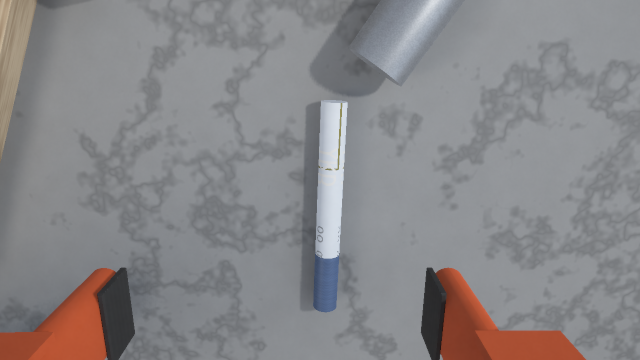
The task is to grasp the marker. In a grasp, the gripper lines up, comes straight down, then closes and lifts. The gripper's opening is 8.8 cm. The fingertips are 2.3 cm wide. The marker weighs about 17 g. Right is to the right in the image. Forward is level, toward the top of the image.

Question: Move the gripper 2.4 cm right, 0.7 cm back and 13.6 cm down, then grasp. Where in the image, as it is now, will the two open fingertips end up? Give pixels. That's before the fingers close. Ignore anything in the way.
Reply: (262, 186) and (404, 186)

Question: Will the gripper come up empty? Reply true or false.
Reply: true

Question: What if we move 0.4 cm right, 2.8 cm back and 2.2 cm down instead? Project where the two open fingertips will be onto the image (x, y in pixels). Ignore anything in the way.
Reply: (175, 334) and (412, 333)

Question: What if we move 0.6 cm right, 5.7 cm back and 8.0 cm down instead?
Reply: (220, 310) and (388, 310)

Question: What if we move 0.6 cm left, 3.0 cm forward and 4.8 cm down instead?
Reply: (155, 164) and (381, 165)

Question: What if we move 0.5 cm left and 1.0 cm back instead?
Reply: (118, 328) and (404, 327)
